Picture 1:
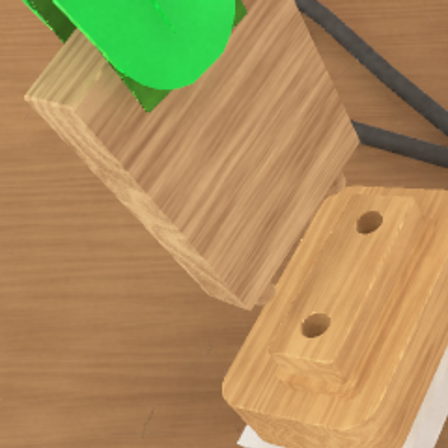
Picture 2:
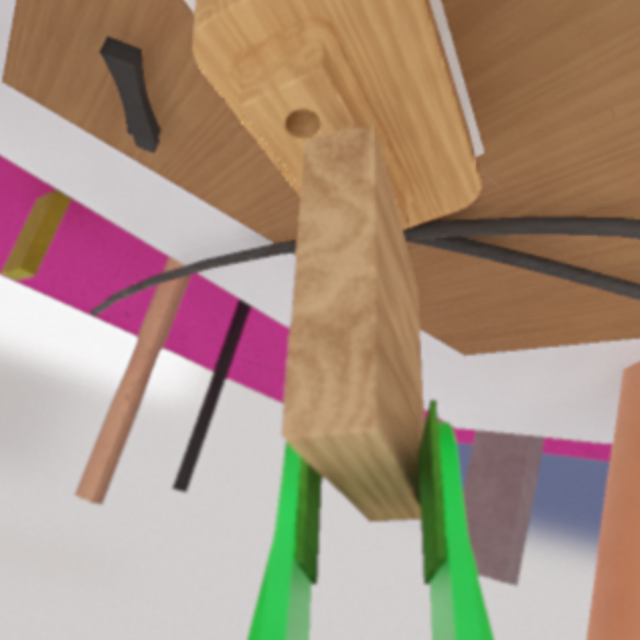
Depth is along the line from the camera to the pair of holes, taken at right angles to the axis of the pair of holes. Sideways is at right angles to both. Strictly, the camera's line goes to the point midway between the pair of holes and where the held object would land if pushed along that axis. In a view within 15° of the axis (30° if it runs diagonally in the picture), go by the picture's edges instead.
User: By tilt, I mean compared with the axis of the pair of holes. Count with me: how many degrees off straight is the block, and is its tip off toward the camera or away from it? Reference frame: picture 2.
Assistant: 5 degrees, away from the camera.
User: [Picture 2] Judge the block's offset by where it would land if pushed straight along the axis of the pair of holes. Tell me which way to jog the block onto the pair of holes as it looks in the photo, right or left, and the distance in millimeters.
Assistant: Left, 7.0 millimeters
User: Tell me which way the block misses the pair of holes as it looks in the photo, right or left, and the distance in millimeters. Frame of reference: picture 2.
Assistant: Right, 7.0 millimeters
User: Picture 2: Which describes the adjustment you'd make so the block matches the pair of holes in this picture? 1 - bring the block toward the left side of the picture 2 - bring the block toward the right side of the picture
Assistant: 1
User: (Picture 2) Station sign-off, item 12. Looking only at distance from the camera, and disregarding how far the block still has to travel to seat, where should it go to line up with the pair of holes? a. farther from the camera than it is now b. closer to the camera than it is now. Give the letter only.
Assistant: a
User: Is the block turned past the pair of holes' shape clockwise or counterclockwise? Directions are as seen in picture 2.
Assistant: clockwise
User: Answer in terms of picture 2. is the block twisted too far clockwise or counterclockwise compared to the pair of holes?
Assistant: clockwise
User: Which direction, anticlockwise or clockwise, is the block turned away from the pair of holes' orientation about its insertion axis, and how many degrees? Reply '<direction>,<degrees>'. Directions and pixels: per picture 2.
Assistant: clockwise,9
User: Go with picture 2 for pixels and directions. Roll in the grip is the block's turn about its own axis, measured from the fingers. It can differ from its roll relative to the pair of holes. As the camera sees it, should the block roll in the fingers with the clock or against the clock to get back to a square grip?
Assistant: with the clock
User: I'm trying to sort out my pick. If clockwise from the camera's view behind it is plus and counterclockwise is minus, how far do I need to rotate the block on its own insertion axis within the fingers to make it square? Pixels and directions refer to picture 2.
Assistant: 13°
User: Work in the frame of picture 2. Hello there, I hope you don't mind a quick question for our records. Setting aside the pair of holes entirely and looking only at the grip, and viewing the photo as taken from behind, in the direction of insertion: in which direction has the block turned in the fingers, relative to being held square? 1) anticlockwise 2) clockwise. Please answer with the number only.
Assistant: 1
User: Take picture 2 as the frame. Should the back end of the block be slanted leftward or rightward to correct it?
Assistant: It should be slanted rightward.
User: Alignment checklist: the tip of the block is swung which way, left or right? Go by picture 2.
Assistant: right
